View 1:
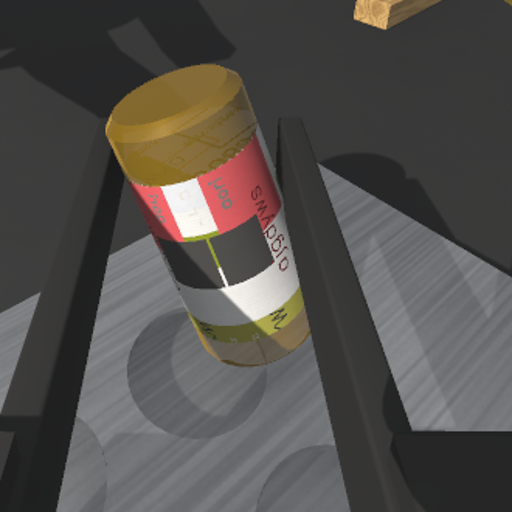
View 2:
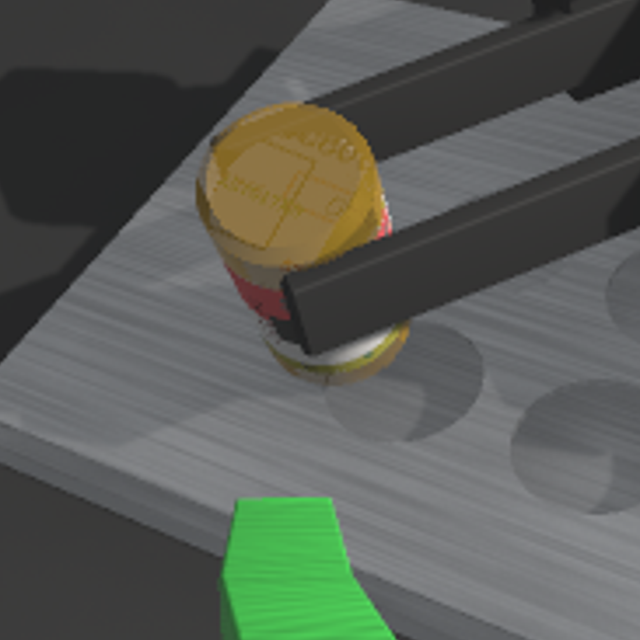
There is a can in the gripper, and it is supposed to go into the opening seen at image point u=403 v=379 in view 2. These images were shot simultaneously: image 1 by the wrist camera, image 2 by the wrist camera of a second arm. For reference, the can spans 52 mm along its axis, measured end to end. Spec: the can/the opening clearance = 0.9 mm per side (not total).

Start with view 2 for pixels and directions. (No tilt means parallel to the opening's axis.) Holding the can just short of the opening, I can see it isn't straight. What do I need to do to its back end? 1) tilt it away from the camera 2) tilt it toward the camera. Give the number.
1
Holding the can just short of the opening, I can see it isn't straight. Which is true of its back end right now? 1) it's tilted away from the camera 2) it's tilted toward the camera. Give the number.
2
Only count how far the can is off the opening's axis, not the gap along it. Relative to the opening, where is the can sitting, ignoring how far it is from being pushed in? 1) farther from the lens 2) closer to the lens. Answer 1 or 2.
1
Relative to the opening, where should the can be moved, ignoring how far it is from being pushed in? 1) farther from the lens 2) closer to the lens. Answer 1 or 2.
2
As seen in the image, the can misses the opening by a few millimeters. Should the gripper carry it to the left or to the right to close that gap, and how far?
To the right, 8.3 mm
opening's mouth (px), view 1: (197,364)
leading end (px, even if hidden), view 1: (260,316)
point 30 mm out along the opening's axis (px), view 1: (195,246)
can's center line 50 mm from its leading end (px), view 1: (172,102)
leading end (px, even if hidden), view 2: (338,319)
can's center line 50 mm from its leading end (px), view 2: (285,182)
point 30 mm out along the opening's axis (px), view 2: (373,253)
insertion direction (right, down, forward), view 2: [0.16, 0.63, 0.76]
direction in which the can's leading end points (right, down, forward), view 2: [0.11, 0.32, 0.94]
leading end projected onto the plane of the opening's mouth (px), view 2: (344,342)
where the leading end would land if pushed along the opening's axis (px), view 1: (259,337)
